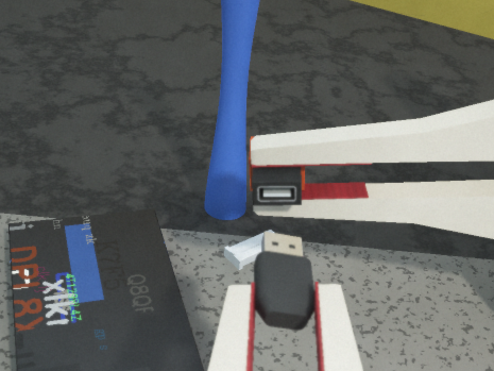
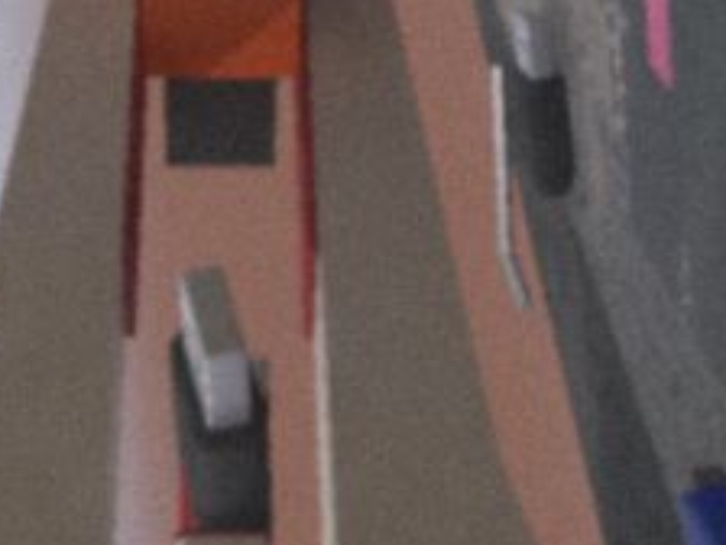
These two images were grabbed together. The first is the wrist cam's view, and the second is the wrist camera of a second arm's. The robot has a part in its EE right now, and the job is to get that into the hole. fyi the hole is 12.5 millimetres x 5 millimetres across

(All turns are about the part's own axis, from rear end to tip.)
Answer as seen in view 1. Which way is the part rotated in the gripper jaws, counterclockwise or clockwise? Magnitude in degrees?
14° clockwise

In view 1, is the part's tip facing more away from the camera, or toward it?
Away

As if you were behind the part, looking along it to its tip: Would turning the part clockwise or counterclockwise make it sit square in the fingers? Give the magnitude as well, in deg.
14° counterclockwise

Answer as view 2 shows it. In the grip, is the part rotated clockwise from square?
No

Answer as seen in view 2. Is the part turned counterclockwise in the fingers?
Yes
